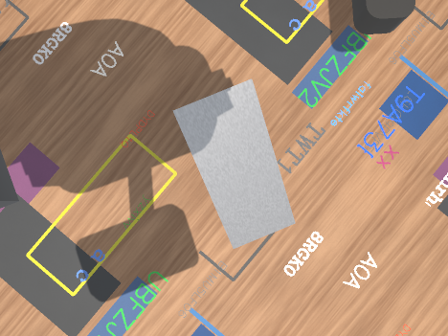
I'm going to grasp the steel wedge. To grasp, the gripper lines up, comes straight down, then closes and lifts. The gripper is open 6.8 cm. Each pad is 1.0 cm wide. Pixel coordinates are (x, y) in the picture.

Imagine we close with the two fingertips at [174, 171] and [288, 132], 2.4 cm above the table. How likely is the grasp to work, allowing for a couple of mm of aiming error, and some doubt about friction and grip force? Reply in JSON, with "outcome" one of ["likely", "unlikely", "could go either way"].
{"outcome": "likely"}
